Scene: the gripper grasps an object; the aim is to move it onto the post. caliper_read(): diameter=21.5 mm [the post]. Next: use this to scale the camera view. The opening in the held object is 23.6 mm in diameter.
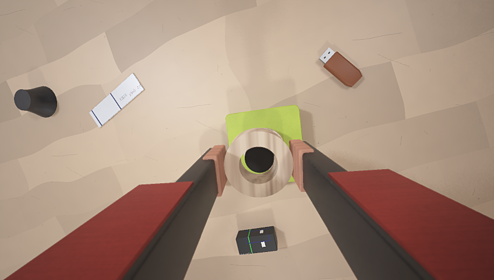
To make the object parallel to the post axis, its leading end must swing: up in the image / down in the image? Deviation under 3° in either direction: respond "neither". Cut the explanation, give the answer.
Down
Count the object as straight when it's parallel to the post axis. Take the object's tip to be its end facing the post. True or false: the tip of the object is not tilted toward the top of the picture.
False
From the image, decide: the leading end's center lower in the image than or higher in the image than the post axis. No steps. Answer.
Higher
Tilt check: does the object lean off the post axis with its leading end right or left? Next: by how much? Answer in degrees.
7° left
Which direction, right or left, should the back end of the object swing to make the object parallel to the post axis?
Left
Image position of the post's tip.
(259, 158)
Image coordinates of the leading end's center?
(257, 157)
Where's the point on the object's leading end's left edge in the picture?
(227, 157)
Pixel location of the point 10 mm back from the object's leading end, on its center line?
(258, 162)
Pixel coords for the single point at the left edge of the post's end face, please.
(244, 157)
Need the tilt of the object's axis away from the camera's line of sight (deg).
17
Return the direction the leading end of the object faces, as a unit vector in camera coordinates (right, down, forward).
[0.04, -0.19, 0.98]
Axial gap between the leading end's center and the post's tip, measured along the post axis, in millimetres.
Unclear when looking along the axis: about 0 to 10 mm. A look from the side would help.
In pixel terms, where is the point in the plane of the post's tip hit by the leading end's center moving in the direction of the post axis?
(258, 156)
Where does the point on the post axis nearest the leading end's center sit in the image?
(258, 160)
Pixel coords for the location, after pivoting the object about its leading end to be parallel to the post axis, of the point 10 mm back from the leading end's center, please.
(256, 160)
